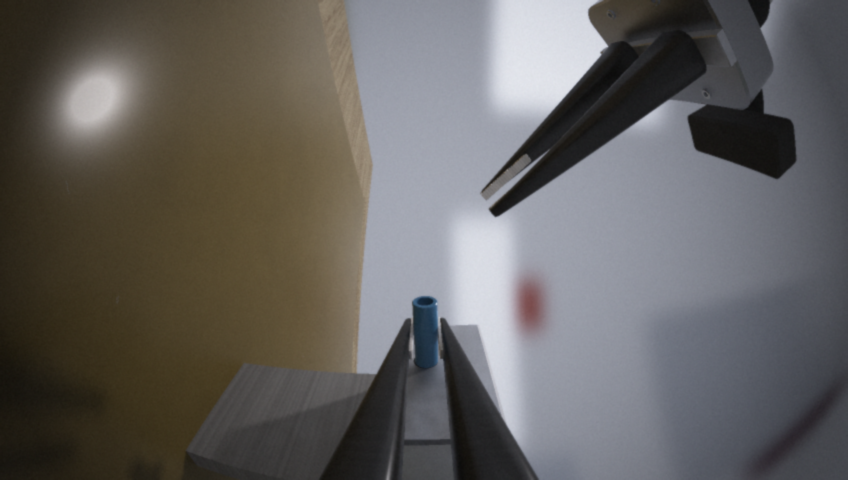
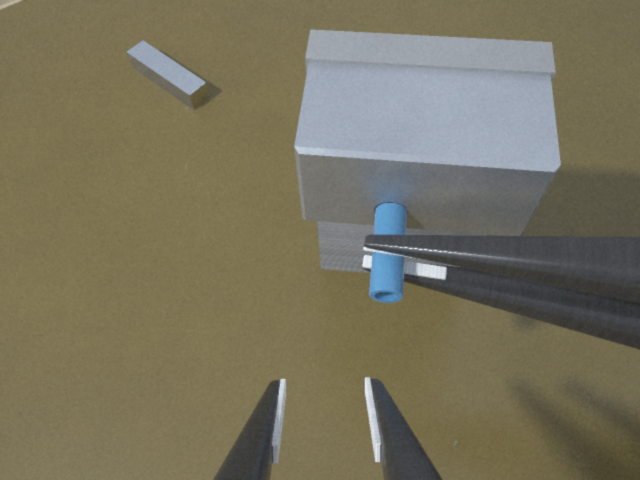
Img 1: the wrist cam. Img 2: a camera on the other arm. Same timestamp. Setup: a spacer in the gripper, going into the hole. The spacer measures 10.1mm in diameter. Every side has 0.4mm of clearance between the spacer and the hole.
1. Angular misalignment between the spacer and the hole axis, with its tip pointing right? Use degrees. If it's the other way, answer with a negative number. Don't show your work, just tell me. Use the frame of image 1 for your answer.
0
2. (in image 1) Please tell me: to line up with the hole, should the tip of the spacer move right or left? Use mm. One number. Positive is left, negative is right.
0.3
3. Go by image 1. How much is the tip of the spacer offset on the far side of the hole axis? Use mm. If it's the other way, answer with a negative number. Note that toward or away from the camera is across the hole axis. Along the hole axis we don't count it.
-0.1
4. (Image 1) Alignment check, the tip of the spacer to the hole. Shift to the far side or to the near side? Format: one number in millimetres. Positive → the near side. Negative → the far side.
-0.1
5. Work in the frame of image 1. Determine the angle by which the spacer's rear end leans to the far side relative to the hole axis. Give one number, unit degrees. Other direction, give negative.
0
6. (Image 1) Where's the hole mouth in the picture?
(425, 360)
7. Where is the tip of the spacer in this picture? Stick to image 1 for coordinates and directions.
(426, 360)
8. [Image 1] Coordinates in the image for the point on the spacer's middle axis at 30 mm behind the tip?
(424, 301)
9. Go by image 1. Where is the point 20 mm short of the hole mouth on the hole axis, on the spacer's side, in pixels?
(424, 323)
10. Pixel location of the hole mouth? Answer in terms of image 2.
(390, 211)
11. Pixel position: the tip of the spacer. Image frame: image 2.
(391, 211)
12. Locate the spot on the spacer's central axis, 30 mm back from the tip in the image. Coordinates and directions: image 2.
(386, 295)
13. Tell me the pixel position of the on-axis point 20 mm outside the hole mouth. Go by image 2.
(387, 265)
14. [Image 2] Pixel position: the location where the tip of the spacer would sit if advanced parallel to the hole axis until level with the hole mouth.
(391, 210)
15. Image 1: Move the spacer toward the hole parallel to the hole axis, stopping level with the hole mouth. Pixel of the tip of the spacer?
(426, 360)
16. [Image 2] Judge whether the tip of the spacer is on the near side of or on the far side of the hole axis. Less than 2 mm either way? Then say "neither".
neither
